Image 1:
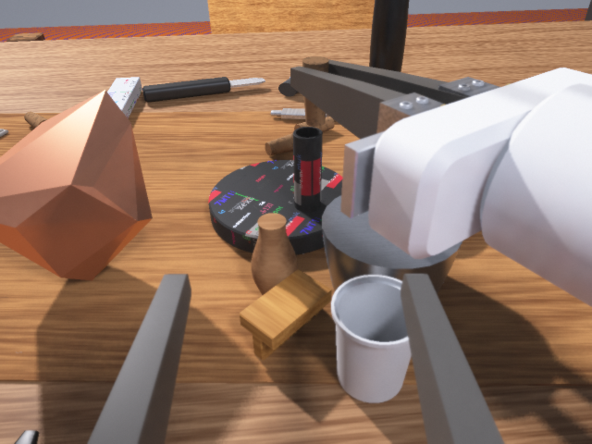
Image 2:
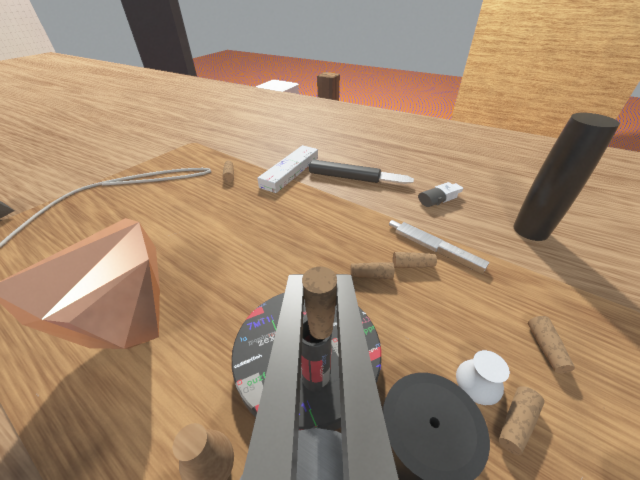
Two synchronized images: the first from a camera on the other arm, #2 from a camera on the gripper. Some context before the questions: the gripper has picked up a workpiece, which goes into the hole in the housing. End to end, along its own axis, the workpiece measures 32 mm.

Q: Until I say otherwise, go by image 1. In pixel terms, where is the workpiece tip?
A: (315, 122)

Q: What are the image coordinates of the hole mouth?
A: (307, 132)

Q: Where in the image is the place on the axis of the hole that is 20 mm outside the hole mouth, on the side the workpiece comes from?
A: (307, 95)

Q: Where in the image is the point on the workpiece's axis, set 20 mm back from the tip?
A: (315, 84)

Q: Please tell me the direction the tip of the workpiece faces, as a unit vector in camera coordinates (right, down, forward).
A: [0.02, 0.81, 0.59]

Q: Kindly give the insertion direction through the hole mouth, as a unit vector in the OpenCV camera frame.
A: [0.01, 0.81, 0.59]

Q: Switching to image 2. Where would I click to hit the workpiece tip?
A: (321, 328)

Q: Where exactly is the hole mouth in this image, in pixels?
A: (314, 330)

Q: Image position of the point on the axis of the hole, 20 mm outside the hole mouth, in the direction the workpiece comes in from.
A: (313, 303)

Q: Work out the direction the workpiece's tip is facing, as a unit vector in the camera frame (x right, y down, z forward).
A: [0.02, 0.75, 0.66]

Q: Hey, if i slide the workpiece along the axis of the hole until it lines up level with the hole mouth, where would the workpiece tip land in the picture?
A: (321, 335)

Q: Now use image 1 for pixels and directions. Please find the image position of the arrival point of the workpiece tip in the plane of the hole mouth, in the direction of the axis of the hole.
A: (315, 132)

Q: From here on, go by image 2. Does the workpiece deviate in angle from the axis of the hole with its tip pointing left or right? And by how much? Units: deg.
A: 0.6 deg right

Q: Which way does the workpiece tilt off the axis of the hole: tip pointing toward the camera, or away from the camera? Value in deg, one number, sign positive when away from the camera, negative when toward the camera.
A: 0.0

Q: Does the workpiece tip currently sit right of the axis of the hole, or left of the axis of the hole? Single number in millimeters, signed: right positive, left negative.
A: +3

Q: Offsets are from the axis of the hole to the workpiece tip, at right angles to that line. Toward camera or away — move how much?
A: 3 mm away from the camera.
